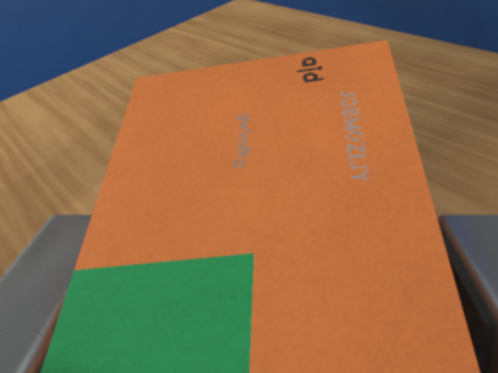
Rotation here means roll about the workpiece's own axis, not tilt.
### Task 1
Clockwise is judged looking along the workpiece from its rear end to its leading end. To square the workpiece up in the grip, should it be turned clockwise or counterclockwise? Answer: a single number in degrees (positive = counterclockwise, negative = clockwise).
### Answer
-11
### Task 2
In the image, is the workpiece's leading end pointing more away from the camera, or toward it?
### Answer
away
